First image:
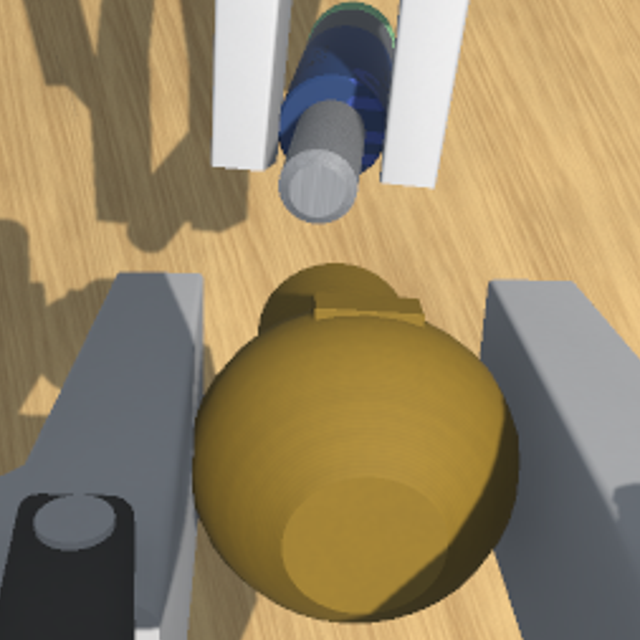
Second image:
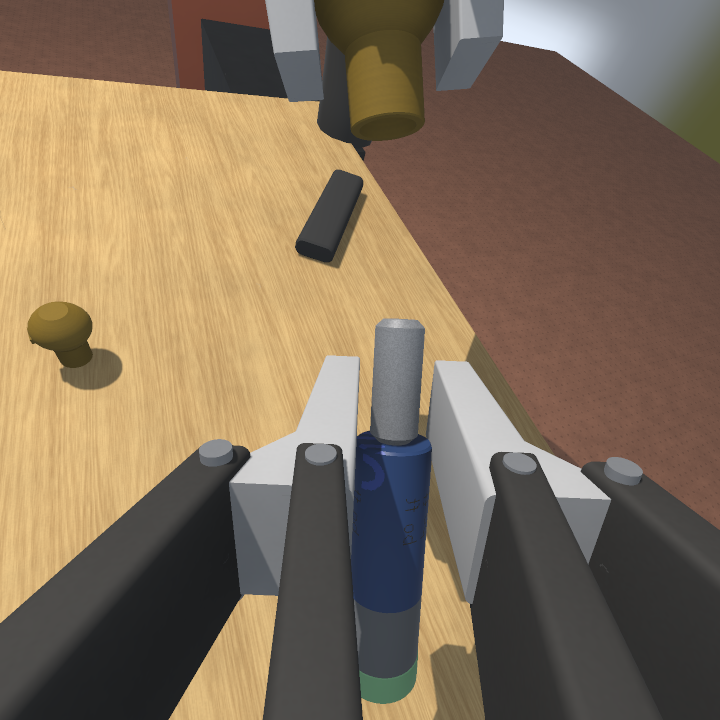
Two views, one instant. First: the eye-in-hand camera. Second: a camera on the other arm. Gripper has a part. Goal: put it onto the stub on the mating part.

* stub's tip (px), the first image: (316, 191)
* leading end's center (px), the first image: (332, 331)
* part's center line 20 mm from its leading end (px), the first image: (346, 423)
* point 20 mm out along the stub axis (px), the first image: (303, 245)
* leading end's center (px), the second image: (387, 128)
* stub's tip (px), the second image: (400, 319)
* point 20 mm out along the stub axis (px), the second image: (405, 233)
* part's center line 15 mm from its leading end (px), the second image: (382, 54)
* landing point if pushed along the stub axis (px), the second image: (377, 318)
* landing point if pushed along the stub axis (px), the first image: (353, 194)
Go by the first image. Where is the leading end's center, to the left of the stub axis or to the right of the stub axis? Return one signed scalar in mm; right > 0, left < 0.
5.5
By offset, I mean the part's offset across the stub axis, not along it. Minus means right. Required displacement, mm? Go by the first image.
5.5 mm
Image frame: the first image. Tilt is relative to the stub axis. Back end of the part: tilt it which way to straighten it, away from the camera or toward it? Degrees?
Away from the camera, 4°
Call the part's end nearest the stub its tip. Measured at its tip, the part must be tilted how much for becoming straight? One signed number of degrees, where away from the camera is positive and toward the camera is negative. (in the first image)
-4°
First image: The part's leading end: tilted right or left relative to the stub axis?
left
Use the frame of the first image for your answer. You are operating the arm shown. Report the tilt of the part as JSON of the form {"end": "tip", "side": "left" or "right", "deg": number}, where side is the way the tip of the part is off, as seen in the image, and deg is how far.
{"end": "tip", "side": "left", "deg": 7}
